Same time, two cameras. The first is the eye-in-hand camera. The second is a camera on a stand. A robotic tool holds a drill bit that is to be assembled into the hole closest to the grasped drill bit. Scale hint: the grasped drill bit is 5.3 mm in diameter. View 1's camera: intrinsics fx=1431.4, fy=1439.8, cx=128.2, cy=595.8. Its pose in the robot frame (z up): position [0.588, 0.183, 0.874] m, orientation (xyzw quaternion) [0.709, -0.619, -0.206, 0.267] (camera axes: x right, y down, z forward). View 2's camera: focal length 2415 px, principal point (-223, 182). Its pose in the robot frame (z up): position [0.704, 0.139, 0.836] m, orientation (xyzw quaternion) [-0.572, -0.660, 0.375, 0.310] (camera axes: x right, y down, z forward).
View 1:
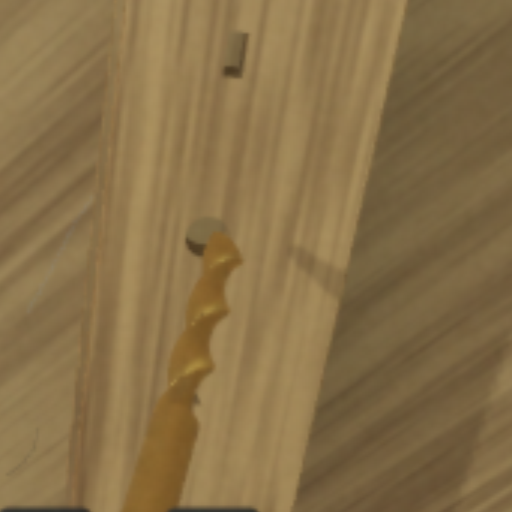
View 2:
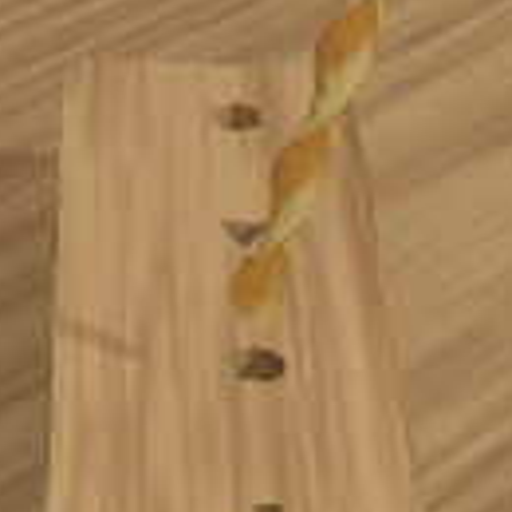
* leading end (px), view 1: (226, 247)
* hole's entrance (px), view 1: (207, 237)
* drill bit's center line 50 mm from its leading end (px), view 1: (163, 464)
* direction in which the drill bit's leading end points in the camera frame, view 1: [0.18, -0.63, 0.76]
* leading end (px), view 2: (249, 310)
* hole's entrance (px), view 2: (256, 364)
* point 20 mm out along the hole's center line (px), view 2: (273, 192)
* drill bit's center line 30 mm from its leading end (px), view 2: (349, 38)
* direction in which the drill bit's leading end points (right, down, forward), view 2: [-0.20, 0.84, 0.51]
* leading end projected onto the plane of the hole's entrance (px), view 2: (242, 380)
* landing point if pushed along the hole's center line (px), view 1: (220, 219)

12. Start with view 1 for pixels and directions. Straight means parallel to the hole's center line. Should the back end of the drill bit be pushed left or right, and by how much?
Right, 13°

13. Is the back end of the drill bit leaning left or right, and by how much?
Left, 13°

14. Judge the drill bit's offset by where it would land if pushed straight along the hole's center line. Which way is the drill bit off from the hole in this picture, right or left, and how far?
Right, 2.2 mm

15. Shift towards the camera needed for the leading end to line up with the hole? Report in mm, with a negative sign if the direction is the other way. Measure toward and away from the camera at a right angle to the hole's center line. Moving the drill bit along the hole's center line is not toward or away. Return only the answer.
-2.1
